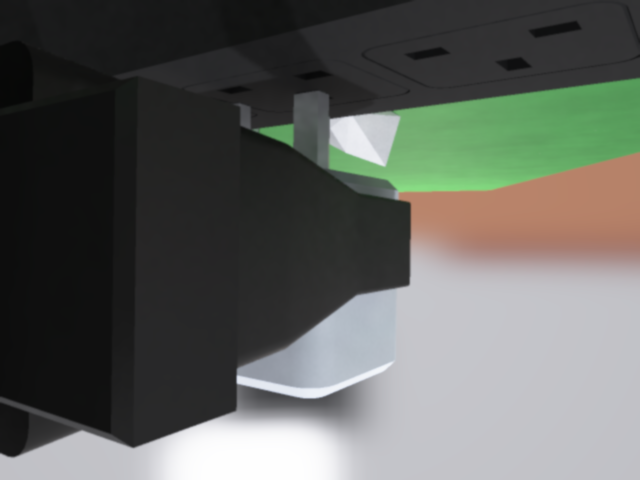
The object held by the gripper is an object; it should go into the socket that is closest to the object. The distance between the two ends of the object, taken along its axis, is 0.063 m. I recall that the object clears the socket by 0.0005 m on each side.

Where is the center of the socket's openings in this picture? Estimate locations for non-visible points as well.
(297, 91)

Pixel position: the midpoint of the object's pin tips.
(296, 107)

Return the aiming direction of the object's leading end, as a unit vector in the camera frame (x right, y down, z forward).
[0.01, -1.00, -0.01]

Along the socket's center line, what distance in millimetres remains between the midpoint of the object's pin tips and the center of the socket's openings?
3.4 mm

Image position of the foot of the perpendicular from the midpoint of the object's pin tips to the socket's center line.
(298, 105)

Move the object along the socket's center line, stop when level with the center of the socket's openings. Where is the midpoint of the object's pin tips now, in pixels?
(296, 92)

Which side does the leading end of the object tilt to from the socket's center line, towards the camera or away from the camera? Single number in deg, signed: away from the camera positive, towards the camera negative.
1.4

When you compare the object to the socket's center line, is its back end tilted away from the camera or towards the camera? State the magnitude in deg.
1.4° towards

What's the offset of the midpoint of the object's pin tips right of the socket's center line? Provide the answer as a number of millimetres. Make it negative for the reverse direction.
-0.3

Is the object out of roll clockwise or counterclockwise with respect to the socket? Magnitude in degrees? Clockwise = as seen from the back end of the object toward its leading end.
0.0°

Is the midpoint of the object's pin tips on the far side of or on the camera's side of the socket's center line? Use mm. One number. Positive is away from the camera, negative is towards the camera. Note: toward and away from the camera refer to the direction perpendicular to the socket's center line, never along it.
1.7

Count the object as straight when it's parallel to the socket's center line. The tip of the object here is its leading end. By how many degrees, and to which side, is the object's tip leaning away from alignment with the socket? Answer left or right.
1.6 degrees, right

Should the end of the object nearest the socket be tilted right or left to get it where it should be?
left
